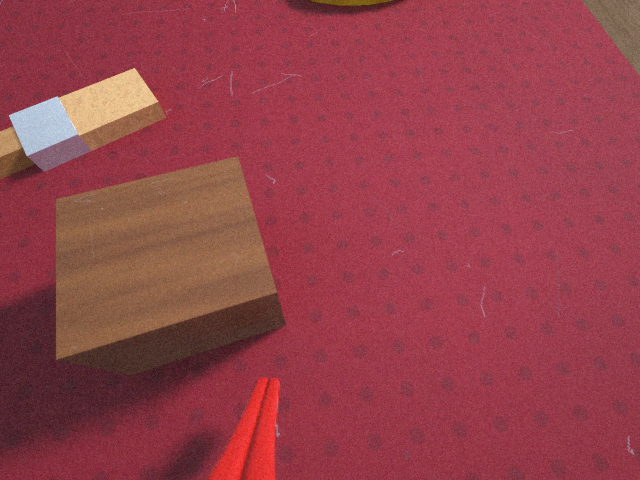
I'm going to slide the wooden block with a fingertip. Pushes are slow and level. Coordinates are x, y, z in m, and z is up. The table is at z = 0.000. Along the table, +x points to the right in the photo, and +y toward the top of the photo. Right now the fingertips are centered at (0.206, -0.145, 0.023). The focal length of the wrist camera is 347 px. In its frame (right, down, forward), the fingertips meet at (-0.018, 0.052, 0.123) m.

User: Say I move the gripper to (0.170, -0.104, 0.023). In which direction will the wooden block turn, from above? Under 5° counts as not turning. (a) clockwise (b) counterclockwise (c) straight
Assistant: c

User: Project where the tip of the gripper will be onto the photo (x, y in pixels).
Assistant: (184, 275)

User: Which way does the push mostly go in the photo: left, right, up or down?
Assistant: up

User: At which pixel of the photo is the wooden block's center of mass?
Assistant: (183, 268)

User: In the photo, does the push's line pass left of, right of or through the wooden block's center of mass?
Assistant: Through it

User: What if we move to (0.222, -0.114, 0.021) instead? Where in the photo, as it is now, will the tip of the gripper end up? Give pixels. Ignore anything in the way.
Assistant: (313, 302)

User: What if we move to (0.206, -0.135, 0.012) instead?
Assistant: (273, 358)

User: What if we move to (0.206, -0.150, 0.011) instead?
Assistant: (270, 401)

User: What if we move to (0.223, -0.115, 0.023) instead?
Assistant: (317, 302)
